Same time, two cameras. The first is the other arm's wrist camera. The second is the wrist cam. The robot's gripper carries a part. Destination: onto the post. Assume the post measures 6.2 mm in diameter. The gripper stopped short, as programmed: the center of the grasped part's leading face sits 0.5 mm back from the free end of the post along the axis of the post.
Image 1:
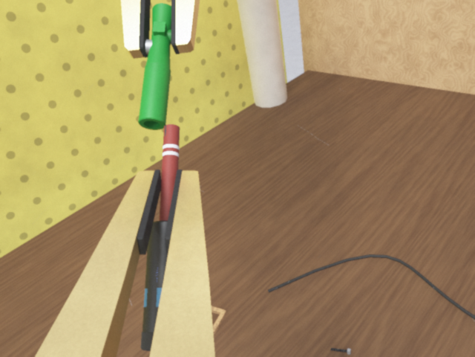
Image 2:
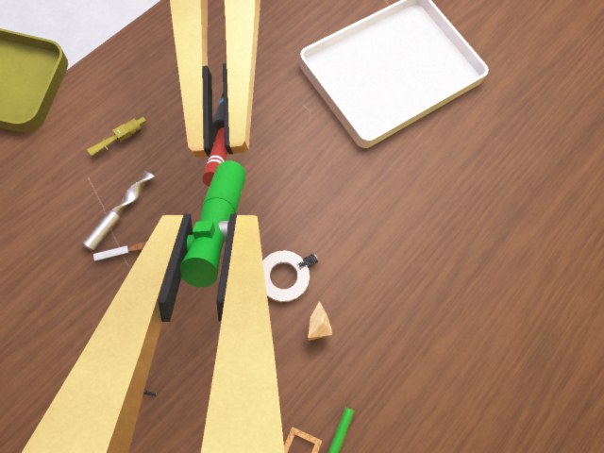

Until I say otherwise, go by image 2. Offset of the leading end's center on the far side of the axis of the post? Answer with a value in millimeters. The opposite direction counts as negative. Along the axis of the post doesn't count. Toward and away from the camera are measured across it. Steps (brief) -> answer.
Image 2: leading end at (230, 173), post at (211, 179)
Image 1: leading end at (151, 124), post at (171, 127)
Let g be the gap along the axis, d the offset away from image 2's camera, and s the offset to the right in image 2
s ≈ 6.1 mm
In image 2 it looks -4.0 mm out along the axis: 0.51 g + 0.86 d - 0.03 s = -4.0
In image 1 it looks 0.7 mm out along the axis: 0.9 g - 0.36 d - 0.24 s = 0.7
Solving: g = 0.5 mm, d = -4.7 mm
Answer: -4.7

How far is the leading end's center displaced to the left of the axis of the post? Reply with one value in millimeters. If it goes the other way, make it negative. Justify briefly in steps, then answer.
Leading end at (230, 173), post at (211, 179)
Gap along the axis ≈ 0.5 mm
Pushed straight on, it lands at (231, 173)
Its miss has a component of 17.6 px right
Scale that way ≈ 2.89 px/mm
Offset = 17.6 / 2.89 = 6.1 mm
Answer: -6.1

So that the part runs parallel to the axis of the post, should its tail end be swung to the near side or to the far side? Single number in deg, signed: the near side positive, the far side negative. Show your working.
If it were straight, the part would be seen about 30° from end-on
It's seen about 31° from end-on
Its tail end leans 31 - 30 = 1° to the far side, so its leading end points to the near side
Answer: 1

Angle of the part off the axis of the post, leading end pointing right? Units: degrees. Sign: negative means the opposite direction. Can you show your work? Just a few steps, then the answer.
Leading end at (230, 173)
50 mm back along its center line: (201, 263)
If it were straight, that would be at (208, 263)
The difference has a component of 6.9 px left
At about 3.78 px/mm, that's 6.9 / 3.78 = 1.8 mm
Its tail end leans asin(1.8 / 50) = 2° that way, so its leading end points right
Answer: 2
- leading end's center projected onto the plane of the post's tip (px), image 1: (151, 125)
